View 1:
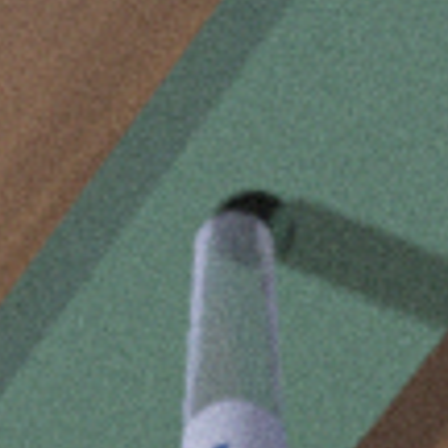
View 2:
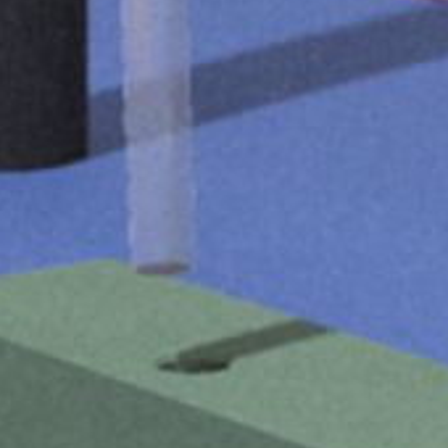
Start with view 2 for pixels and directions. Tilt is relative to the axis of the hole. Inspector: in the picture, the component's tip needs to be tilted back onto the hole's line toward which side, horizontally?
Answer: Left
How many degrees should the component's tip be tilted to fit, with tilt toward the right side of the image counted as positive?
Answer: -2°
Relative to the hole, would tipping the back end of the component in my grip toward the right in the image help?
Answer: Yes
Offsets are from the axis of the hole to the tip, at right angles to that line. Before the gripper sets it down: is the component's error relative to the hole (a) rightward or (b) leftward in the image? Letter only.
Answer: b
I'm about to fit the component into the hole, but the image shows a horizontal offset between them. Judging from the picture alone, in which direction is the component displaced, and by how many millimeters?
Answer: Left, 4 mm.
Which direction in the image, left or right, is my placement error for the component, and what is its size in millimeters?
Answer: Left, 4 mm
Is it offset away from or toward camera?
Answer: Toward
